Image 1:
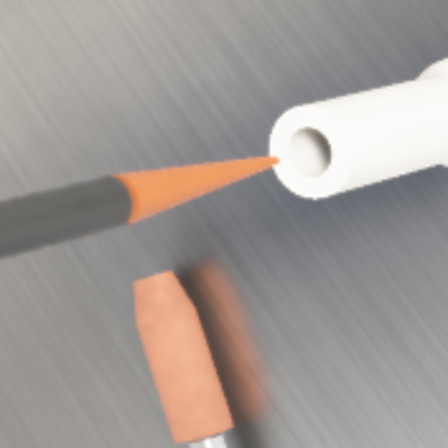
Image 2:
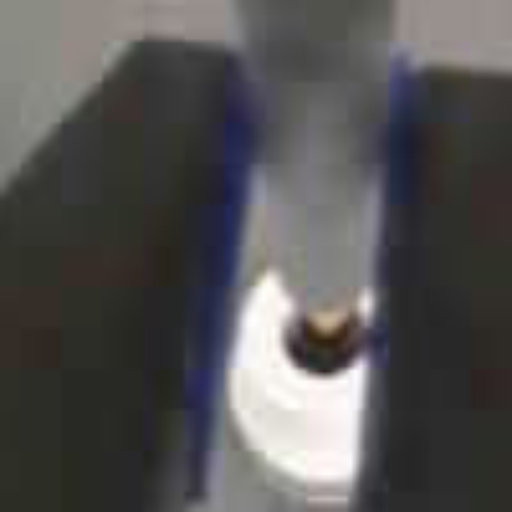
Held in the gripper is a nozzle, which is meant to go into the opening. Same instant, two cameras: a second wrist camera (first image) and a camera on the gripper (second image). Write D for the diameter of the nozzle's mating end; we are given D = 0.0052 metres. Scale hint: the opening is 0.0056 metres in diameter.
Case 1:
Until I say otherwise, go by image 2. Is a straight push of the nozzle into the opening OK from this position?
Yes. It's lined up and straight, so slide it straight in.
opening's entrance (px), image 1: [309, 152]
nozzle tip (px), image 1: [275, 160]
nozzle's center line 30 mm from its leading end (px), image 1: [84, 209]
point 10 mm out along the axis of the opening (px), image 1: [253, 166]
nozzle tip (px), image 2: [326, 323]
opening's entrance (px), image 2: [323, 333]
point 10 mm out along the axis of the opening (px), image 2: [323, 314]
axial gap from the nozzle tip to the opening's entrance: 6.3 mm
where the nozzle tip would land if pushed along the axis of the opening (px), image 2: [326, 334]
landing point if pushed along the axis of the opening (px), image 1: [310, 151]
